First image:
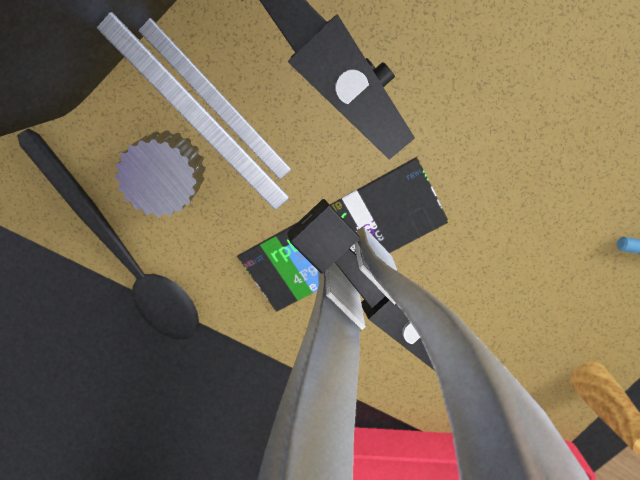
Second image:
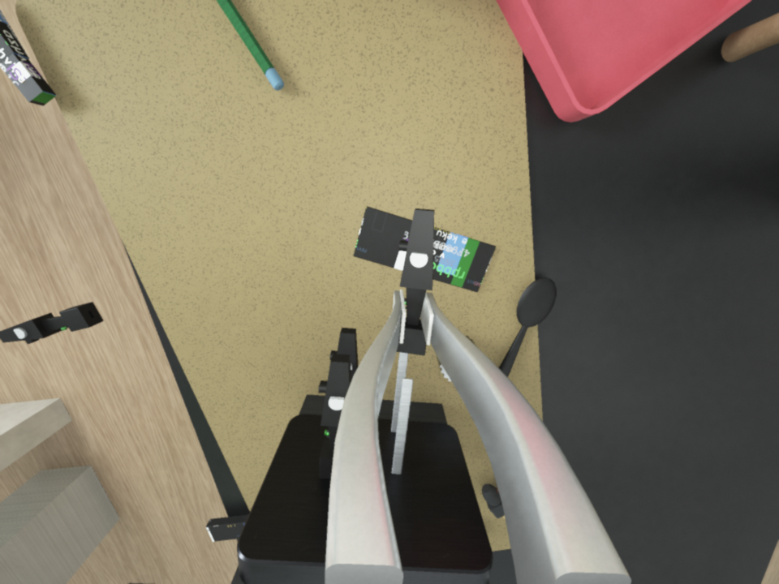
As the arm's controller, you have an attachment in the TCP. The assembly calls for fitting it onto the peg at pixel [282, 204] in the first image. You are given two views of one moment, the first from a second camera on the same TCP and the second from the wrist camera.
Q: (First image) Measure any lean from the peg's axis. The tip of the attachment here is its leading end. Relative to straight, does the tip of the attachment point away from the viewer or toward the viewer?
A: away
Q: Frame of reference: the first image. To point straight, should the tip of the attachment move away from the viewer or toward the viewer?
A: toward
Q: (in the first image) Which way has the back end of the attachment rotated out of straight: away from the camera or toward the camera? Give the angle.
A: Toward the camera, 3°
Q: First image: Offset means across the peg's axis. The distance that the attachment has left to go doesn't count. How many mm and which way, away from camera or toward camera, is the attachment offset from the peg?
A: 12.0 mm away from the camera.
